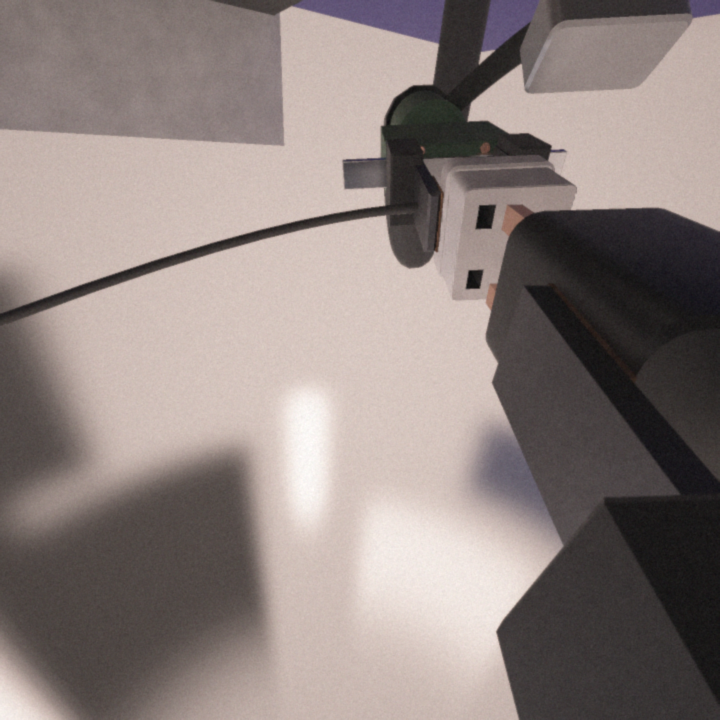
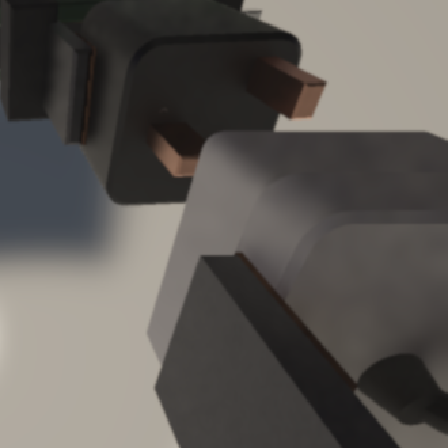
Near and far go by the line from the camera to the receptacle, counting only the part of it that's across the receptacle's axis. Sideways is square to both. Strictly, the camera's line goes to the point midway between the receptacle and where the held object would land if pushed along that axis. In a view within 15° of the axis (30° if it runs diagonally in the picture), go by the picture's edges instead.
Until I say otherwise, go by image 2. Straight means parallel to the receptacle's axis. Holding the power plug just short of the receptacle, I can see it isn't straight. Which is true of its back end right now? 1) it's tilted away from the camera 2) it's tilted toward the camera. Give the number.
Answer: 2
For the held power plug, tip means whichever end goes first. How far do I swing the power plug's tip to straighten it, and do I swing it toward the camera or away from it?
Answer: 4°, toward the camera
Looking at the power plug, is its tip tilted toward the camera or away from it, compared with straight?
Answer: away
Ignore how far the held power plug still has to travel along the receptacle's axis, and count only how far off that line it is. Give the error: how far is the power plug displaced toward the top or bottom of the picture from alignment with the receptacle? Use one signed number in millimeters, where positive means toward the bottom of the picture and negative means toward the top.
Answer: -6.1 mm
